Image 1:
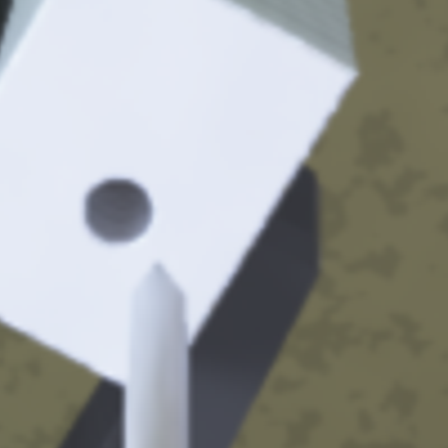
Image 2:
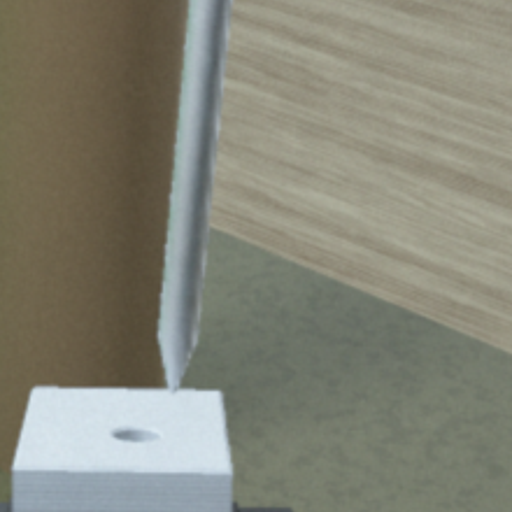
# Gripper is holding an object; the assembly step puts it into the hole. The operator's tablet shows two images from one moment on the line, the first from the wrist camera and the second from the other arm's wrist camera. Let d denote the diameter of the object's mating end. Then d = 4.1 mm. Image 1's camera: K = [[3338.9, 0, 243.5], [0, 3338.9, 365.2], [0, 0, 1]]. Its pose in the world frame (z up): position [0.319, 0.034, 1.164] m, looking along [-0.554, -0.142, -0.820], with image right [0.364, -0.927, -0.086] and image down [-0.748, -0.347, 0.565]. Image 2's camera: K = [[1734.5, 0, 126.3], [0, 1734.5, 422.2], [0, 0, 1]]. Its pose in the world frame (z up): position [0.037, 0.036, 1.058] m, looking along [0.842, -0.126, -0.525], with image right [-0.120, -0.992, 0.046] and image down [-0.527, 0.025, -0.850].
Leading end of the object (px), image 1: (157, 265)
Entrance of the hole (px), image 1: (118, 212)
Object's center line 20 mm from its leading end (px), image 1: (156, 398)
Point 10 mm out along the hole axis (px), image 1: (115, 257)
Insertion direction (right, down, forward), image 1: [-0.01, -0.35, 0.94]
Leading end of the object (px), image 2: (172, 392)
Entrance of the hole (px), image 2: (136, 433)
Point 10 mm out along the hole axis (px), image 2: (138, 341)
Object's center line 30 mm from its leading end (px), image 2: (200, 108)
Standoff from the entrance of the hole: 5 mm
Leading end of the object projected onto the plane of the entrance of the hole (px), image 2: (171, 436)
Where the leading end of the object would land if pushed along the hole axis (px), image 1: (158, 244)

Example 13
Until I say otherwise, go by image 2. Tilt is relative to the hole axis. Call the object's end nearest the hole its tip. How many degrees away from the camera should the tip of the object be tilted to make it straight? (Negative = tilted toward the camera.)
-5.8°

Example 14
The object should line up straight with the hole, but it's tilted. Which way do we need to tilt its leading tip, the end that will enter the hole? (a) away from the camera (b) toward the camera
b

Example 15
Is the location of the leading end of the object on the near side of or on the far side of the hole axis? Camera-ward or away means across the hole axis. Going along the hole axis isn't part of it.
Near side
